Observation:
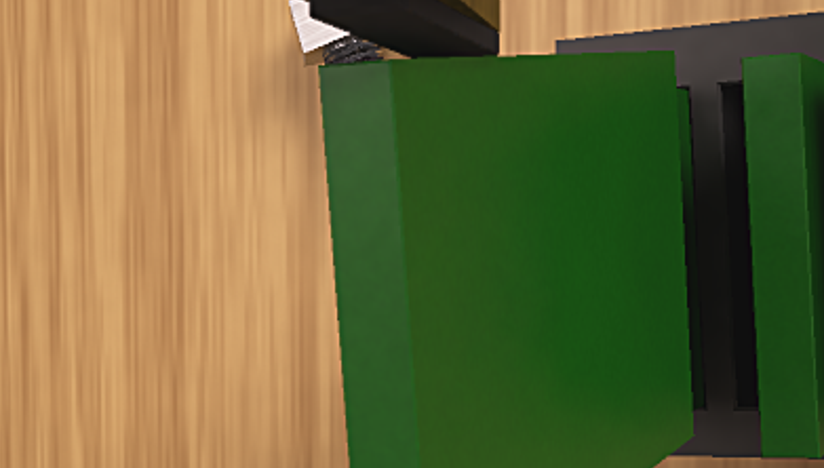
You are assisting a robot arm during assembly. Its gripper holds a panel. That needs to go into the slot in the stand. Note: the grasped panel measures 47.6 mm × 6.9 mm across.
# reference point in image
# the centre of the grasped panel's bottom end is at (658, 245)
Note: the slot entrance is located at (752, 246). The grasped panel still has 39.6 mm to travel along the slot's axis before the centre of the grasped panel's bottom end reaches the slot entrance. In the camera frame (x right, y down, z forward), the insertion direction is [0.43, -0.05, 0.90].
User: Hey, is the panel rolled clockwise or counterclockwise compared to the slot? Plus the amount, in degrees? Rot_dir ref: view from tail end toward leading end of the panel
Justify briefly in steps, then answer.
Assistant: Across its leading end, its midline runs from (648, 52) to (667, 434)
Matched to the slot, that would run from (643, 52) to (672, 434)
So it's rolled about 2° clockwise
Answer: clockwise, 2 degrees

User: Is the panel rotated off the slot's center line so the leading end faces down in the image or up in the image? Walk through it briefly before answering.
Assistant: Leading end at (658, 245)
50 mm back along its center line: (479, 315)
If it were straight, that would be at (507, 269)
The difference has a component of 46.4 px down in the image
At about 10.75 px/mm, that's 46.4 / 10.75 = 4.3 mm
Its tail end leans asin(4.3 / 50) = 5° that way, so its leading end points up in the image
Answer: up

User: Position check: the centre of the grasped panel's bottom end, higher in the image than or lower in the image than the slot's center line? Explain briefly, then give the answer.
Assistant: Leading end at (658, 245), slot at (752, 246)
Gap along the axis ≈ 39.6 mm
Pushed straight in, it lands at (732, 234)
Its miss has a component of 11.4 px up in the image
Scale that way ≈ 6.74 px/mm
Offset = 11.4 / 6.74 = 1.7 mm
Answer: higher

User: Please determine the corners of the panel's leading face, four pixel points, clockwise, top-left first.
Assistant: (621, 54), (675, 50), (694, 435), (642, 432)

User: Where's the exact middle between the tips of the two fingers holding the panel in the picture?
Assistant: (460, 331)

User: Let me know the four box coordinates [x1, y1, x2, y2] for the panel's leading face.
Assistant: [621, 50, 694, 435]

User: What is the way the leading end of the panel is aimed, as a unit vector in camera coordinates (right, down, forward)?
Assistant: [0.48, -0.13, 0.87]

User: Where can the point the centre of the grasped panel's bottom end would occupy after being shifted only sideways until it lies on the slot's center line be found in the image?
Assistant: (682, 260)
